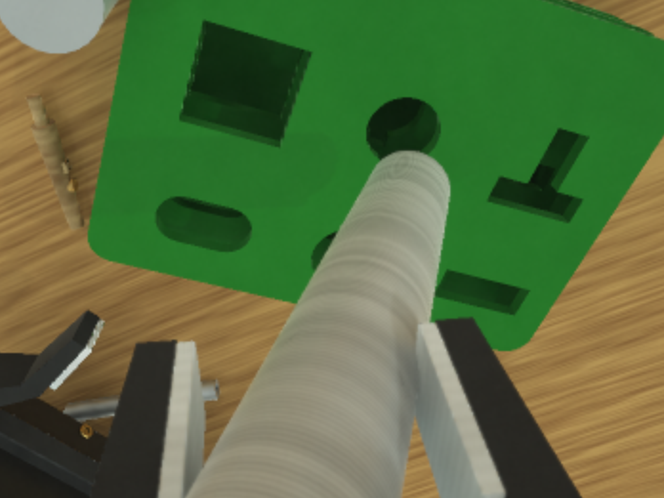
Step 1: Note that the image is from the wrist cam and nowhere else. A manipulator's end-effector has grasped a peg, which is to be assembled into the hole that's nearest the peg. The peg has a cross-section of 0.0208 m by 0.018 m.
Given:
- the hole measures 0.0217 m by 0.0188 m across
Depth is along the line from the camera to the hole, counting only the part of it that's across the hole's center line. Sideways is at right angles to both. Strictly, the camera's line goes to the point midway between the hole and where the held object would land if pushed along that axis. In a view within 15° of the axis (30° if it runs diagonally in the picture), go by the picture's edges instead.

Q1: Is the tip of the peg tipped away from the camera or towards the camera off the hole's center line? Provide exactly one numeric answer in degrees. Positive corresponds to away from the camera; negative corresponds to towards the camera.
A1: 17
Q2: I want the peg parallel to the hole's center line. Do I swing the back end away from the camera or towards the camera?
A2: Away
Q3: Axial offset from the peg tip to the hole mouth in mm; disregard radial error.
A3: 18 mm
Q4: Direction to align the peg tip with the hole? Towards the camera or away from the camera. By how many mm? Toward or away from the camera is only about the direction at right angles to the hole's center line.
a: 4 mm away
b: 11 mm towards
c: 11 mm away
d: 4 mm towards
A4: d
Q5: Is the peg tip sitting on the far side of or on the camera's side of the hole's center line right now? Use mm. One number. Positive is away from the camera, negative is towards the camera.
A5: 4
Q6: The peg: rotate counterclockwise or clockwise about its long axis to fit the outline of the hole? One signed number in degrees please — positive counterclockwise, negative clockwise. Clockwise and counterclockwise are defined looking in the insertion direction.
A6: -6
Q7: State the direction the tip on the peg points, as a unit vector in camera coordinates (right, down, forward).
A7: [0.31, -0.27, 0.91]
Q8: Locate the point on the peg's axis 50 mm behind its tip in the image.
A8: (368, 303)
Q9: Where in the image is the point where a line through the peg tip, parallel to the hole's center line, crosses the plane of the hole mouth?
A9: (395, 151)
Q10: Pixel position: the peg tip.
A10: (409, 187)
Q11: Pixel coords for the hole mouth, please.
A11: (403, 132)
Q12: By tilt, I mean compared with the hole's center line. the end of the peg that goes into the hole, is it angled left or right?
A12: right
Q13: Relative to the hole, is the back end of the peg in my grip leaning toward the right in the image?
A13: No
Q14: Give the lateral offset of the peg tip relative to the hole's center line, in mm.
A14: 6 mm
